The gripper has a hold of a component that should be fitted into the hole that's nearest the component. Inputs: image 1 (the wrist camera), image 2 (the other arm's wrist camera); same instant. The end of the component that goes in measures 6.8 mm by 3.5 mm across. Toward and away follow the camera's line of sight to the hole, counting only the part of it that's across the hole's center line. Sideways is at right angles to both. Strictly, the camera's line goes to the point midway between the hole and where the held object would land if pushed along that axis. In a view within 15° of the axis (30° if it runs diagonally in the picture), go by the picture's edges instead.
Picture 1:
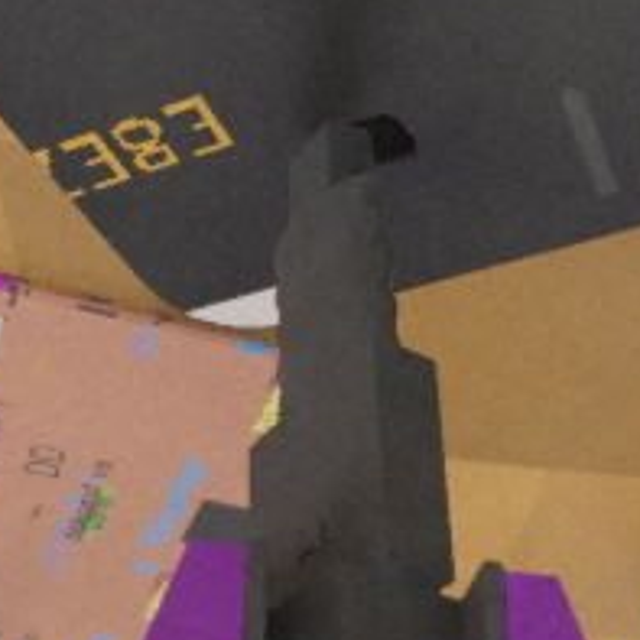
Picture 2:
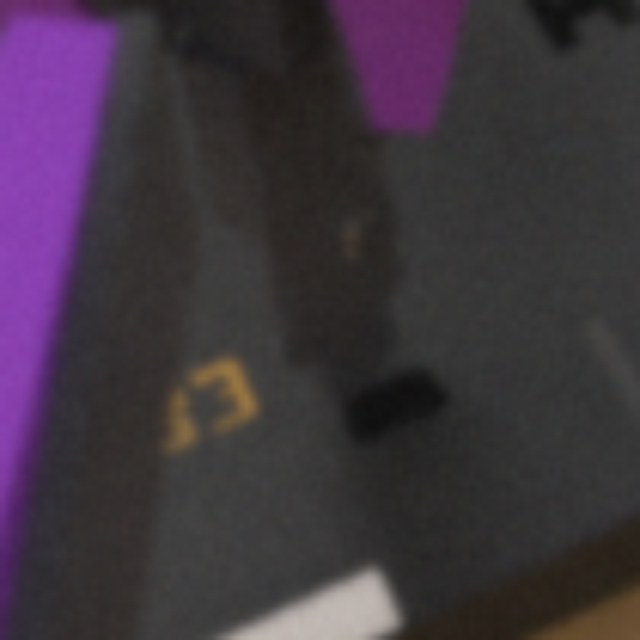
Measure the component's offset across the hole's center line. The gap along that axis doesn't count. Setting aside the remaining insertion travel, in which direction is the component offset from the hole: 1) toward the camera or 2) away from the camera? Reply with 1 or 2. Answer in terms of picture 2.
2

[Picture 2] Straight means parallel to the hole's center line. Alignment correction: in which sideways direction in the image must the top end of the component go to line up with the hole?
Left

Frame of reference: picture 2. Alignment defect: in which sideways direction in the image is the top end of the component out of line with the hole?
Right

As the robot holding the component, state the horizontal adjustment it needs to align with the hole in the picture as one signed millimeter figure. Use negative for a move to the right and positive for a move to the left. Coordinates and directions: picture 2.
-2.1 mm

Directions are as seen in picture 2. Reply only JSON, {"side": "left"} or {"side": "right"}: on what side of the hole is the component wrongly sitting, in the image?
{"side": "left"}

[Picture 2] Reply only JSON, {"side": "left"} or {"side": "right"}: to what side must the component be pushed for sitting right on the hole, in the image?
{"side": "right"}

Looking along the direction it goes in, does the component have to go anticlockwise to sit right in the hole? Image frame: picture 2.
No
